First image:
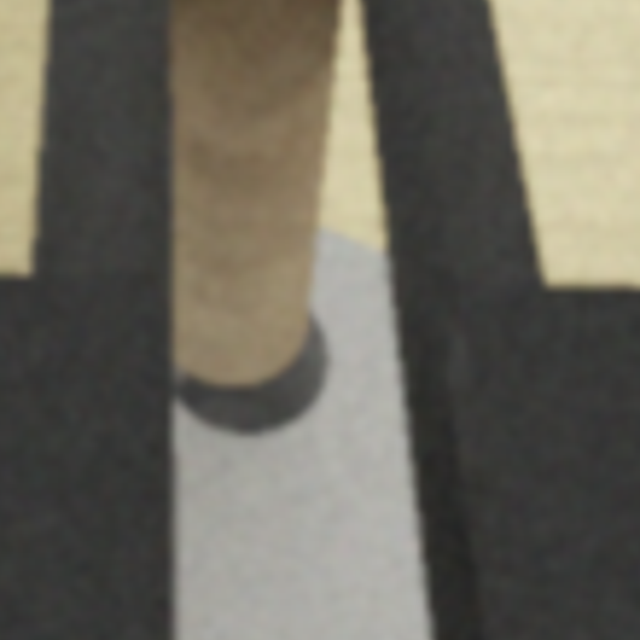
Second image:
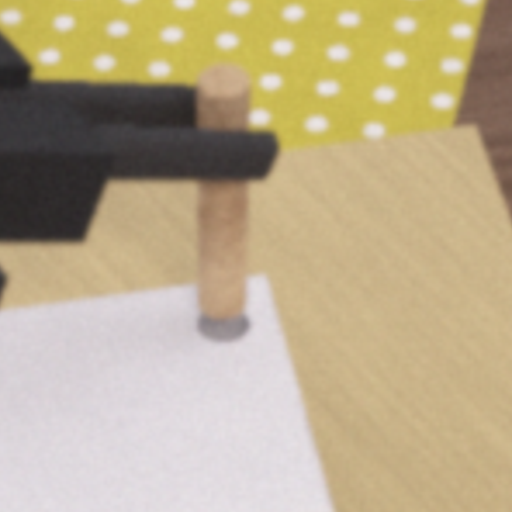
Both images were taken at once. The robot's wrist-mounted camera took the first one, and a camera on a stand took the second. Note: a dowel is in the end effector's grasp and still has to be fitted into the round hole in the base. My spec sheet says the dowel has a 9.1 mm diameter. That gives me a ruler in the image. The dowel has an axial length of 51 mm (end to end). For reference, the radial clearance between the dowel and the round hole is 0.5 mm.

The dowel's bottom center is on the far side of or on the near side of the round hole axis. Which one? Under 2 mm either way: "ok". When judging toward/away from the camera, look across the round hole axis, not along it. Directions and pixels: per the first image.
ok
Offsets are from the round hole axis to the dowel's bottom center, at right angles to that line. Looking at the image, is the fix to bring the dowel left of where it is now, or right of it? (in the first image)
The fix is to bring it right.
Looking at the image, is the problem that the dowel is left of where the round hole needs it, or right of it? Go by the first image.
It's left of it.
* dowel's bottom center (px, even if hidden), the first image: [231, 317]
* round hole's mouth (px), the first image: [245, 356]
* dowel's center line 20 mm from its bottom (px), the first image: [245, 133]
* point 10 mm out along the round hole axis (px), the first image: [253, 271]
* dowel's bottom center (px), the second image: [222, 304]
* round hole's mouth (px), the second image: [223, 324]
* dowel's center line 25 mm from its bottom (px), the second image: [222, 197]
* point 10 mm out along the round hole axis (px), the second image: [223, 283]
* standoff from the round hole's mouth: 4 mm
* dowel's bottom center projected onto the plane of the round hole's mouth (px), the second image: [222, 320]
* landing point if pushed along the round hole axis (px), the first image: [228, 350]
